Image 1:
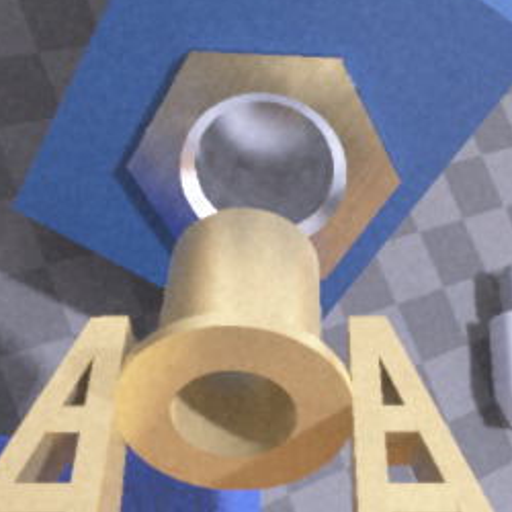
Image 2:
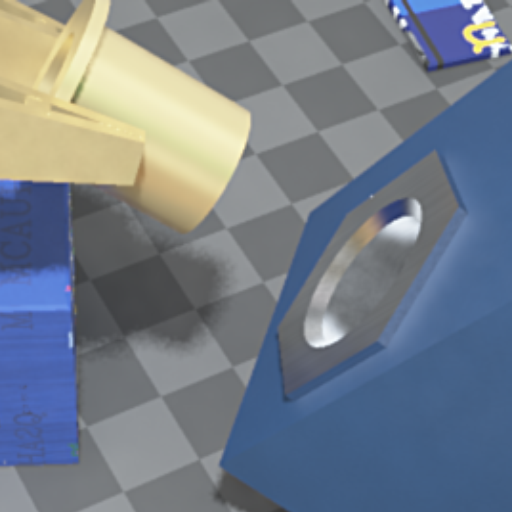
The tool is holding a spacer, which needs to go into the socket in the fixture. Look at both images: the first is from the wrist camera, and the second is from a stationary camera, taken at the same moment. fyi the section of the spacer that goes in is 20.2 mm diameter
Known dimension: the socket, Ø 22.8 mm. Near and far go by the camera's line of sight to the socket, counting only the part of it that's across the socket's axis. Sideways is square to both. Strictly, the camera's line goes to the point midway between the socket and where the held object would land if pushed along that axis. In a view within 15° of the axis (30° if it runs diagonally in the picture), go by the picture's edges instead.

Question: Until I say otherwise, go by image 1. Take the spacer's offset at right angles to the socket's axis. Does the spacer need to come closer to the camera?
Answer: Yes.

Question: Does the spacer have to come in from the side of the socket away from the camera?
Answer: Yes

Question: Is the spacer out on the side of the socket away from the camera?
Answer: Yes

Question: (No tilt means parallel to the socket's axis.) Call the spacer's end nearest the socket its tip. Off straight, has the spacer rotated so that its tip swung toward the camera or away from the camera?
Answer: Toward the camera

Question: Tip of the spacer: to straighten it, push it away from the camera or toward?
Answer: Away

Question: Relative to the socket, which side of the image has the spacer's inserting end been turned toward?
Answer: Left
